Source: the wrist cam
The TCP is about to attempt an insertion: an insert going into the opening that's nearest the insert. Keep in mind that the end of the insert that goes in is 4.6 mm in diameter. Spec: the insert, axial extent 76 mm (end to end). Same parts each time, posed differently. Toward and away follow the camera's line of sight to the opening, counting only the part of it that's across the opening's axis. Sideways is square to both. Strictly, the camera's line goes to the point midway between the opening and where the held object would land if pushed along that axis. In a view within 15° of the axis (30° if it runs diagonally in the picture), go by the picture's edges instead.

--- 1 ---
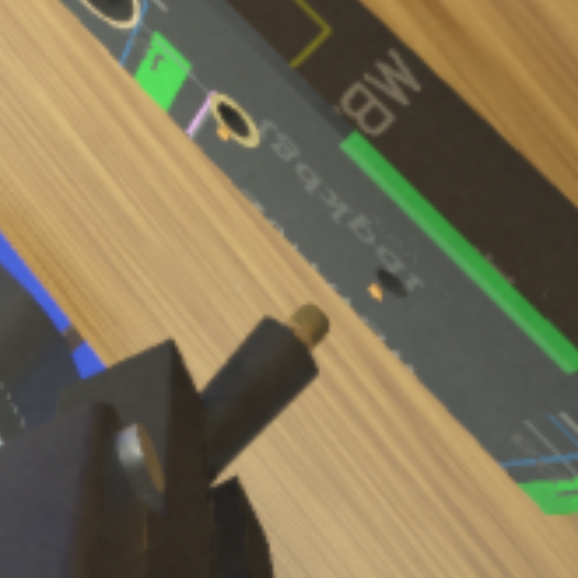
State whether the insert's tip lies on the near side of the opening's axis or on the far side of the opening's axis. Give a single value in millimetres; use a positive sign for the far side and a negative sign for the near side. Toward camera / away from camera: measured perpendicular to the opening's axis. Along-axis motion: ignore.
-3

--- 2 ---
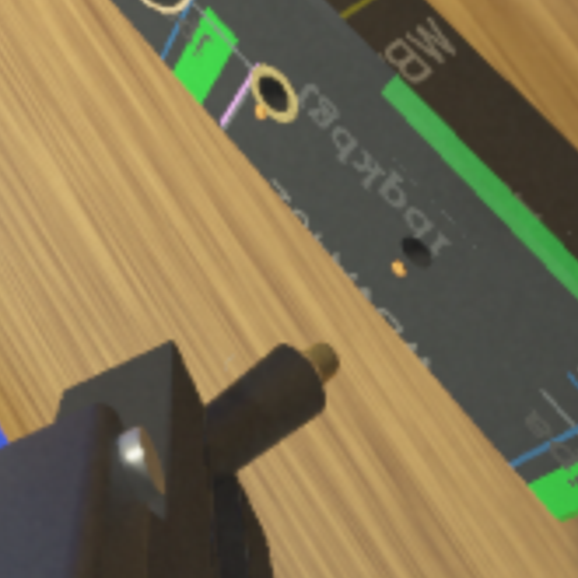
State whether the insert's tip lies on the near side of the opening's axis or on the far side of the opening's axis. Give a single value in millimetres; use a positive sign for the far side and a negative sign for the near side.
3

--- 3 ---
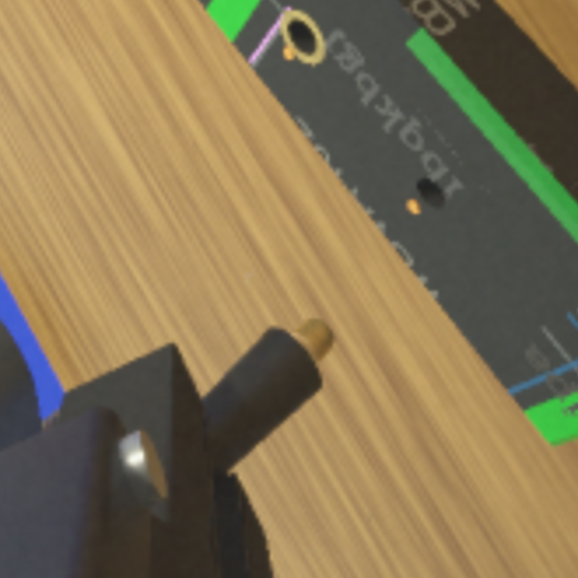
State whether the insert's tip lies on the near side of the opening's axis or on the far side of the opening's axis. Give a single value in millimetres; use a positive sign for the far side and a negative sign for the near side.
-2
